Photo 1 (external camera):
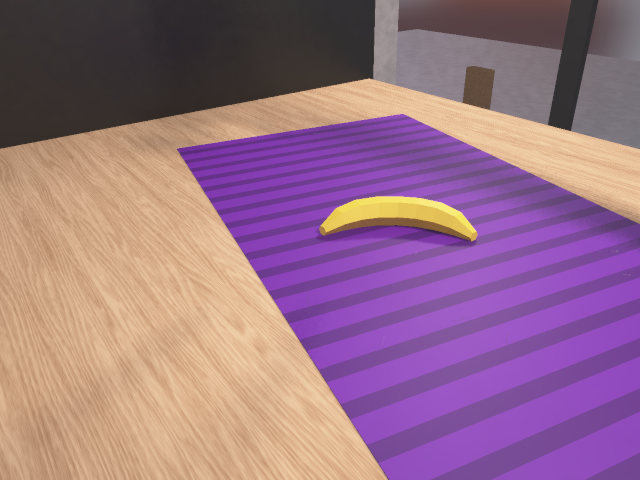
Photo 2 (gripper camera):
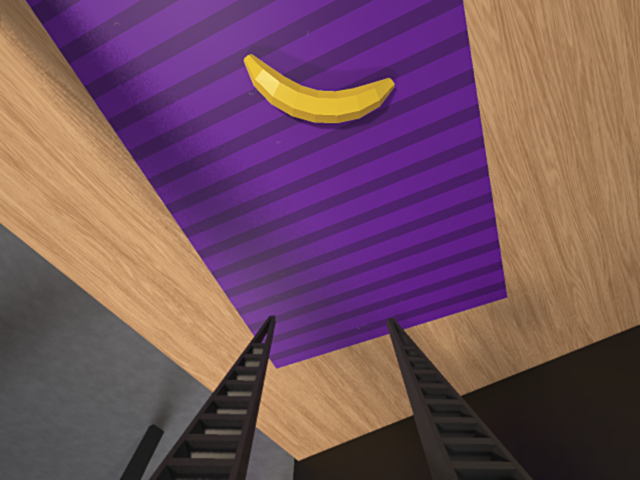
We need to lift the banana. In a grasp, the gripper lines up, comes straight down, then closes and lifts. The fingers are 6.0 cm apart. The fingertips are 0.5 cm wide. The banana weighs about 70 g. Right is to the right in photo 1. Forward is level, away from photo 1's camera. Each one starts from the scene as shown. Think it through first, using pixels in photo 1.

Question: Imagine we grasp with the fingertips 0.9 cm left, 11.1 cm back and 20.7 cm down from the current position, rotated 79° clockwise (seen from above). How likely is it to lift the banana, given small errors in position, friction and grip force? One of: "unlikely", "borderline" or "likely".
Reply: Open fingertips: [369, 204] and [385, 229]
Their height above the table: 0.7 cm
Way in: clear.
The fingers overlap it by 1.9 cm from their tips.
Width at the pads: 3.0 cm
Once gripped, the pads press on it about 5° from head-on.
Weight: about 70 g
Center of mass: [397, 215], 2.2 cm horizontally from the middle of where it's gripped
The pads can hold that.
Answer: likely

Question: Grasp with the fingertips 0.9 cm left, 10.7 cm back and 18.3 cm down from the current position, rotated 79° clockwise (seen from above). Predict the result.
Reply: Open fingertips: [369, 183] and [386, 206]
Their height above the table: 3.1 cm
Way in: clear.
Between the pads: nothing. They close 0.5 cm short of it.
Answer: The fingers miss it, and close on air.

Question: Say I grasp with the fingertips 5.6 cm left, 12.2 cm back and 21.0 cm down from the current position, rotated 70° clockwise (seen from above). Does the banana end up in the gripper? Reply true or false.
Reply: Open fingertips: [322, 212] and [343, 237]
Their height above the table: 0.4 cm
Way in: clear.
The fingers overlap it by 1.5 cm from their tips.
Width at the pads: 2.1 cm
Once gripped, the pads press on it about 20° from head-on.
Weight: about 70 g
Center of mass: [397, 215], 6.6 cm horizontally from the middle of where it's gripped
The pads can hold that.
Answer: true
